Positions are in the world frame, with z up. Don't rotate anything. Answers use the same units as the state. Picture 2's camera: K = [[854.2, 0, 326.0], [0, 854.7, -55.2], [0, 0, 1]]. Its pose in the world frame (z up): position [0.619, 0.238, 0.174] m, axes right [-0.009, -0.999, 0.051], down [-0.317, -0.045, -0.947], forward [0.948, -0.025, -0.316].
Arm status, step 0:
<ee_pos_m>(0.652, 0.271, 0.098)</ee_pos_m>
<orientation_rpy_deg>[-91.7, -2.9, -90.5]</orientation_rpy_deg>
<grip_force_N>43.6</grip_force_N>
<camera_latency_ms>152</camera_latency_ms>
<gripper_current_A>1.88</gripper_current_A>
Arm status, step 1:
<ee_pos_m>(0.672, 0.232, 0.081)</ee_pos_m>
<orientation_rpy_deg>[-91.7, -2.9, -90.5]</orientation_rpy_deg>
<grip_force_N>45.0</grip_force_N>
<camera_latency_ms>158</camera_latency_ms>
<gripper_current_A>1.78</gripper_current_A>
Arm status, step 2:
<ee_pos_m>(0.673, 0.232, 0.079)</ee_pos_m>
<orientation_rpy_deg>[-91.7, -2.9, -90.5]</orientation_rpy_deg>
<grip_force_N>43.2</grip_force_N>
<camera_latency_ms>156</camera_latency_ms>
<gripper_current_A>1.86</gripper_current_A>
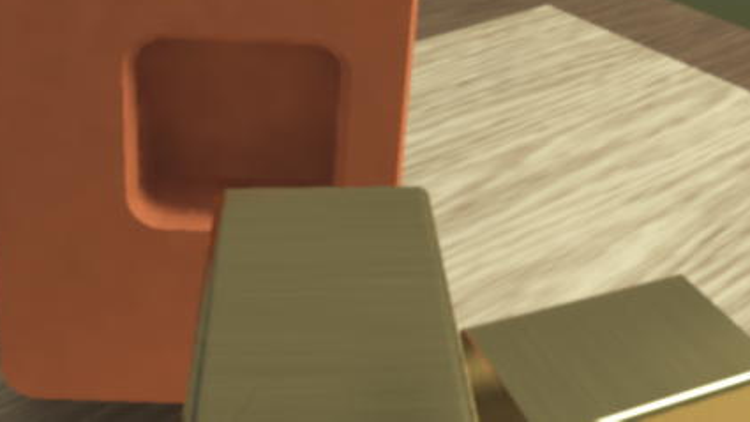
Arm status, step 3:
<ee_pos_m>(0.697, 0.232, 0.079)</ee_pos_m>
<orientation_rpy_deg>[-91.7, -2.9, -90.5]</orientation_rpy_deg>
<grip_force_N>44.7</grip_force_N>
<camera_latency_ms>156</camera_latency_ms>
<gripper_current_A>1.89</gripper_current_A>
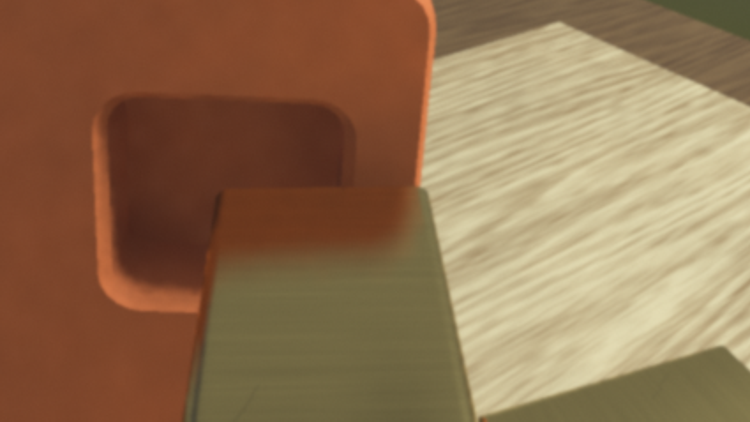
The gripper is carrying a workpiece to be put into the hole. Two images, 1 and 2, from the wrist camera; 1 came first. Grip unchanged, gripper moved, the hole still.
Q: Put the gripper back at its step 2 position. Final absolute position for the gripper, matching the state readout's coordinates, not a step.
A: (0.673, 0.232, 0.079)
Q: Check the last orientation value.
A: [-91.7, -2.9, -90.5]
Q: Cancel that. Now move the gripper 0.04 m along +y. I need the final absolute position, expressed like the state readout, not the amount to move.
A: (0.697, 0.272, 0.079)
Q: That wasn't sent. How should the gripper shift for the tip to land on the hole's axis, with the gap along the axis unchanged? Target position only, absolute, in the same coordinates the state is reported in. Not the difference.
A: (0.697, 0.249, 0.081)
